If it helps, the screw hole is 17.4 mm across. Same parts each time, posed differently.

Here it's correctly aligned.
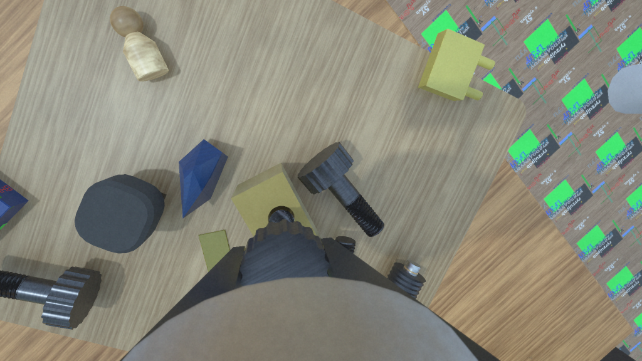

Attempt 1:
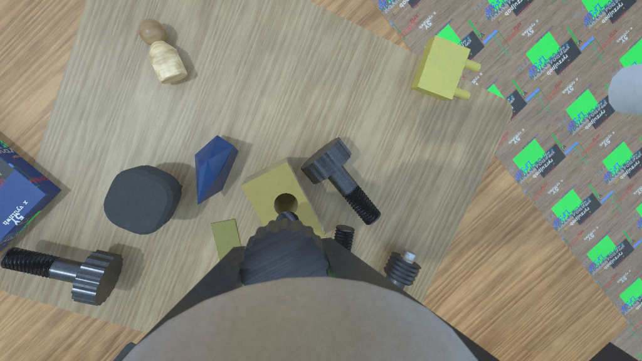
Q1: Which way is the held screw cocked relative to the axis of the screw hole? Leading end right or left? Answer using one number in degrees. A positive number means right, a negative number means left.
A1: 2
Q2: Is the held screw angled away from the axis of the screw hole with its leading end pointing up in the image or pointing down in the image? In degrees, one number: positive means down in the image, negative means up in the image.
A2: -1
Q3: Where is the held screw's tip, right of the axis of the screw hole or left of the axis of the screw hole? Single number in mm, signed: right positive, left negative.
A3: 0.6
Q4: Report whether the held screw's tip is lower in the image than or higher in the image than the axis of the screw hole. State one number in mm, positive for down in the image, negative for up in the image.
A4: 4.9

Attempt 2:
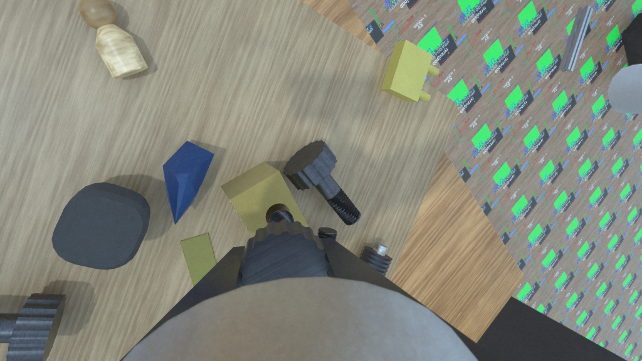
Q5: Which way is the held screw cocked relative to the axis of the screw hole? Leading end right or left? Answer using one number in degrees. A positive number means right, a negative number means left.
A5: 17
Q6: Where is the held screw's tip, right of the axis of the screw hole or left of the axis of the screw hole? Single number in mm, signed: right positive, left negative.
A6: -2.0
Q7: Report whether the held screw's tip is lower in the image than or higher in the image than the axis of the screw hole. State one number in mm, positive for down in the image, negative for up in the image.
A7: -1.1

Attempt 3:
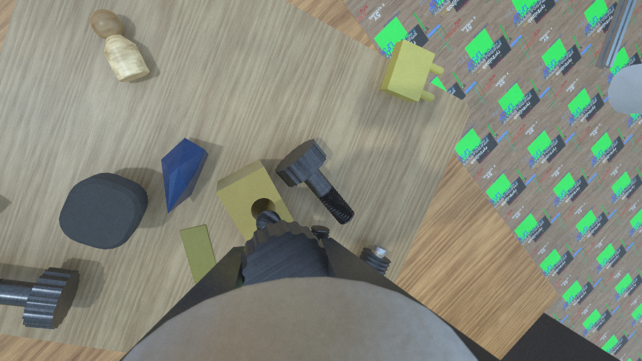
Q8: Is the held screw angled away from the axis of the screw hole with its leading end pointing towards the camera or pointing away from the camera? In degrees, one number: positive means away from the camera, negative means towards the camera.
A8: 0
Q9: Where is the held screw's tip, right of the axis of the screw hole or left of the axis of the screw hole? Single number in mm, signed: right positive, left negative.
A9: 0.2
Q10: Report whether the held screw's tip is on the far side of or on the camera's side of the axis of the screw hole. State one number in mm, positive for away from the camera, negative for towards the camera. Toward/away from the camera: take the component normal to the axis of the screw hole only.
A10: 0.2

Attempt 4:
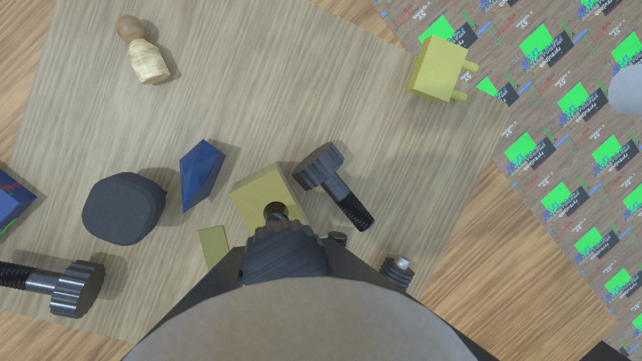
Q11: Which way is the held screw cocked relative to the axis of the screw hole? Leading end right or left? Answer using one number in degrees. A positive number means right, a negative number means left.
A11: -2
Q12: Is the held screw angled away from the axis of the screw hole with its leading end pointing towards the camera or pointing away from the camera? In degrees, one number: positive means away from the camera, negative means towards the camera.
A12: 2
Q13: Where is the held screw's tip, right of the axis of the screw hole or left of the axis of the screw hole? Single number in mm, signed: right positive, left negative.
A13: 0.9
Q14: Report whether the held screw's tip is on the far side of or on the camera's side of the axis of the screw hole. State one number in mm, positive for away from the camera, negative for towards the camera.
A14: 1.5

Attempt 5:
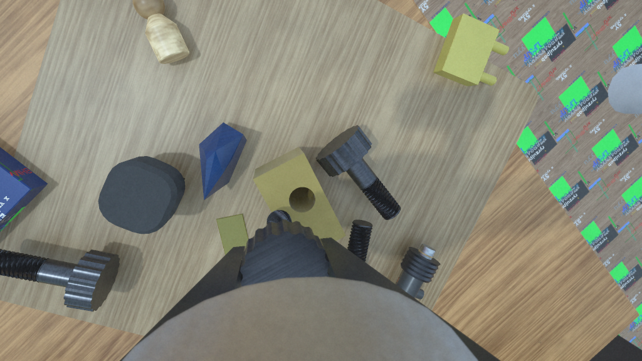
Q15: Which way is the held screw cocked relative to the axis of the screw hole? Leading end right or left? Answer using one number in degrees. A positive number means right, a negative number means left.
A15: -1
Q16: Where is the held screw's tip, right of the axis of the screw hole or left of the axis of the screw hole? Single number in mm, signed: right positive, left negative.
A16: -17.5
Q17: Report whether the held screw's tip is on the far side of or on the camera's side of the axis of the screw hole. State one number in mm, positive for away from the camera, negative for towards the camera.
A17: 8.3

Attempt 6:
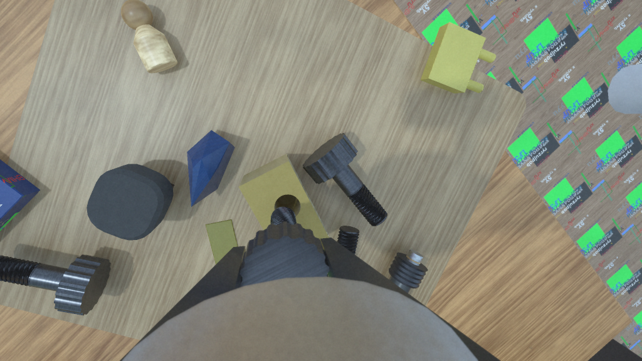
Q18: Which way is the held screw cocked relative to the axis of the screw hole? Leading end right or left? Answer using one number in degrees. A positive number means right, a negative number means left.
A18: 1
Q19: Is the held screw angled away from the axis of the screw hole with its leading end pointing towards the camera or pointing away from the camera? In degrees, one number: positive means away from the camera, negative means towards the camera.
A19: -3
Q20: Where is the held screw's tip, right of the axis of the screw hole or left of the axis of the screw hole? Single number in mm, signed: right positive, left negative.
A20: -3.6
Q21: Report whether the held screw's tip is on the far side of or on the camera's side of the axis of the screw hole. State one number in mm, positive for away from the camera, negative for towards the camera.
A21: 3.4

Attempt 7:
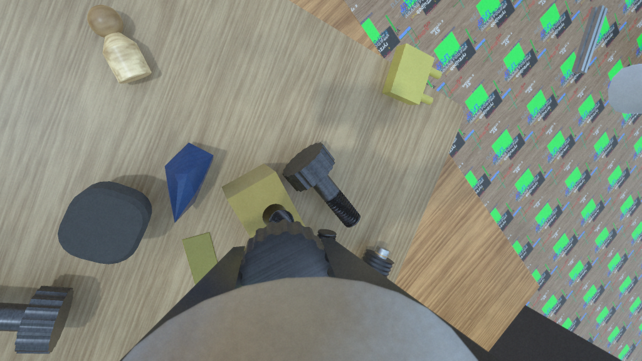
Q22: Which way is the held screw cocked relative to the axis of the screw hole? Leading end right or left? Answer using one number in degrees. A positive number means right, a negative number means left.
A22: 13
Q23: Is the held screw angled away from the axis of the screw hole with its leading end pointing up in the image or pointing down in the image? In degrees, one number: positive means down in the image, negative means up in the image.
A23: 0
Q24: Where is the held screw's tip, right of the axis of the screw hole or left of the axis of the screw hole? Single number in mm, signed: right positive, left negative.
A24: -0.1
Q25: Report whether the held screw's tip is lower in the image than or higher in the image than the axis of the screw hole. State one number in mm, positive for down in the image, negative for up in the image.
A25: -2.3
